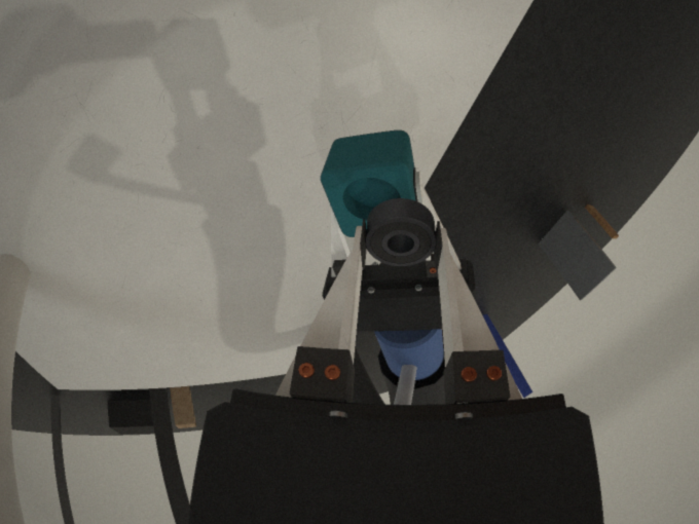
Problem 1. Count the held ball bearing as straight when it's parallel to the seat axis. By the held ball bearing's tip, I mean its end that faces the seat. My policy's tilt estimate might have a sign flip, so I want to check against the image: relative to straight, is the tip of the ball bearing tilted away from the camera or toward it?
The tip is tilted away from the camera.
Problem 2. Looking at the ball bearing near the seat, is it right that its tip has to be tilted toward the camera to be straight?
Yes
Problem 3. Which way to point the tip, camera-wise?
Toward the camera.
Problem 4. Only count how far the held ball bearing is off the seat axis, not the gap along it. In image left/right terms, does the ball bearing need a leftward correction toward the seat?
Yes
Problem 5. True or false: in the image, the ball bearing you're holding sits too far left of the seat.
False
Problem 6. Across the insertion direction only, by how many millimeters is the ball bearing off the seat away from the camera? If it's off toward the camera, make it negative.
-9.4 mm
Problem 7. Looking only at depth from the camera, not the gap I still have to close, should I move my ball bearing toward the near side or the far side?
Toward the far side.
